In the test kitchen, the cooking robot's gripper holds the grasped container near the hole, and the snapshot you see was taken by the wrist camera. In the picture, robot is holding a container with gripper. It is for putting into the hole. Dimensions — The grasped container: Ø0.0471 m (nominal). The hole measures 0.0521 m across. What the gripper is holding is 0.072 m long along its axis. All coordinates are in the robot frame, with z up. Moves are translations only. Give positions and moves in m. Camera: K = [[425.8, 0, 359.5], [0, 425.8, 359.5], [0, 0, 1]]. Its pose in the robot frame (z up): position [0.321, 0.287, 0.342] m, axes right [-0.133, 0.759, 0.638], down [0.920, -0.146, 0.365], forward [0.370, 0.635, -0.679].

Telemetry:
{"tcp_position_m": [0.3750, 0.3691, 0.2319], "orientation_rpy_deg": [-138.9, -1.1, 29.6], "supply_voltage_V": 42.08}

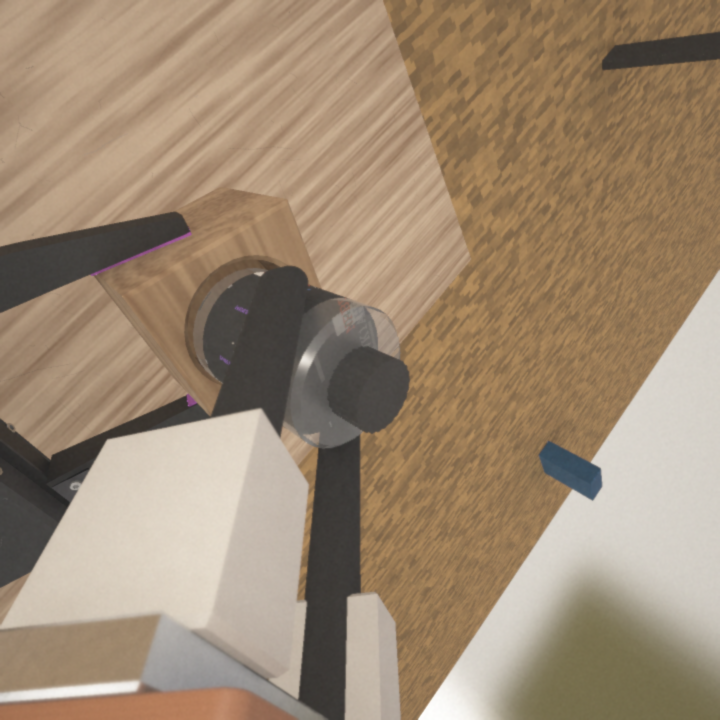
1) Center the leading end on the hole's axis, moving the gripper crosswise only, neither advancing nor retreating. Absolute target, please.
[0.3755, 0.3733, 0.2318]
